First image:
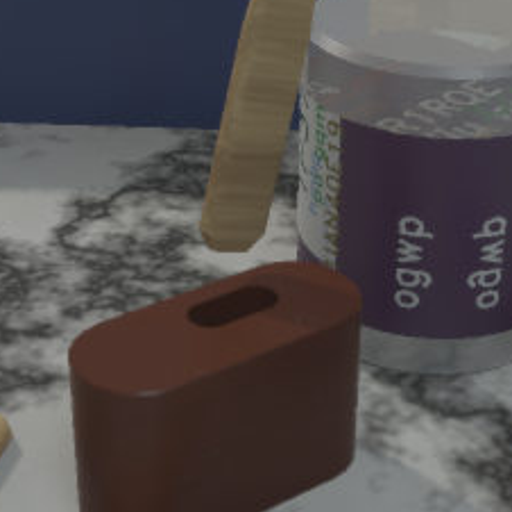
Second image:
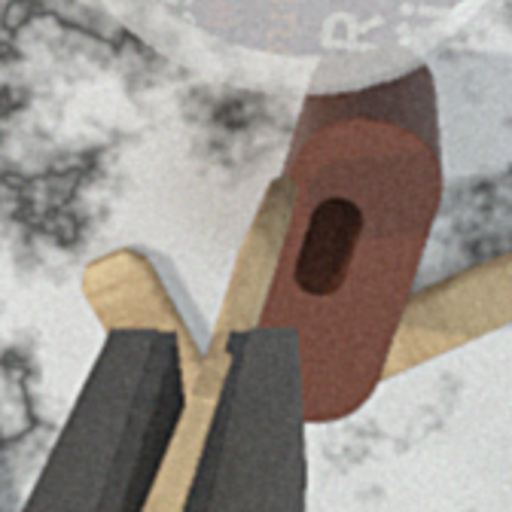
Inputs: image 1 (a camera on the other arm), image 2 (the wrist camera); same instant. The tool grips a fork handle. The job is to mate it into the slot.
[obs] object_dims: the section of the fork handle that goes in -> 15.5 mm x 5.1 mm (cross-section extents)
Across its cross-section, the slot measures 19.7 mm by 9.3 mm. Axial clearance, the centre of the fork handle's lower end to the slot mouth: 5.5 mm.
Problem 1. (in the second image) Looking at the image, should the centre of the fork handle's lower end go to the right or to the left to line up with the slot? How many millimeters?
right, 10.0 mm
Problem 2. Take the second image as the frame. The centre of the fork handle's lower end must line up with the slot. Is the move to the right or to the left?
right
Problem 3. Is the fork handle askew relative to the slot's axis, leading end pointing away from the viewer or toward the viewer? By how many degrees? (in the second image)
away, 18 degrees
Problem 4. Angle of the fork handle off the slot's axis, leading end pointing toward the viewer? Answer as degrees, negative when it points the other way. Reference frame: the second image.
-18
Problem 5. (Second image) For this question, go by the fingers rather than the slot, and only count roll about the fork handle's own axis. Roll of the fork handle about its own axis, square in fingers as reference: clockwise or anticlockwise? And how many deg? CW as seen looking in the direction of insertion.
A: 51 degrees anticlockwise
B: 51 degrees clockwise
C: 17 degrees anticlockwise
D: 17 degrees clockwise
D
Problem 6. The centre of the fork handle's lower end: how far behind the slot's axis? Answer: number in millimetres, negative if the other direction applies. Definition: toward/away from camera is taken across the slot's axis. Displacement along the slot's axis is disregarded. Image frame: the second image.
-7.7
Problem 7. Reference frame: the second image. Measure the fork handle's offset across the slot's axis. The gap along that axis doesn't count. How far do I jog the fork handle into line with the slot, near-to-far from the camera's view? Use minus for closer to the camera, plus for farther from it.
+7.7 mm
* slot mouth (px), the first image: (233, 306)
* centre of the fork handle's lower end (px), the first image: (227, 249)
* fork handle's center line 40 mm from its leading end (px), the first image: (271, 54)
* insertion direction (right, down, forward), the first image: [0.00, 0.88, 0.47]
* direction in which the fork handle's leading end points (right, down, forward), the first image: [-0.22, 0.94, 0.25]
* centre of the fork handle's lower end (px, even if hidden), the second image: (273, 217)
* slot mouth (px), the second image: (328, 247)
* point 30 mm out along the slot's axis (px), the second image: (315, 362)
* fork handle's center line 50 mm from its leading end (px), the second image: (239, 314)
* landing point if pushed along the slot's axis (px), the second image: (277, 200)
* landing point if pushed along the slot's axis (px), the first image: (227, 273)
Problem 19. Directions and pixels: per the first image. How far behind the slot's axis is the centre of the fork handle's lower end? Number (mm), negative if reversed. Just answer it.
12.5
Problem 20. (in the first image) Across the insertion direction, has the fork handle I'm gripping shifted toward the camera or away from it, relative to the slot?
It has shifted away from the camera.
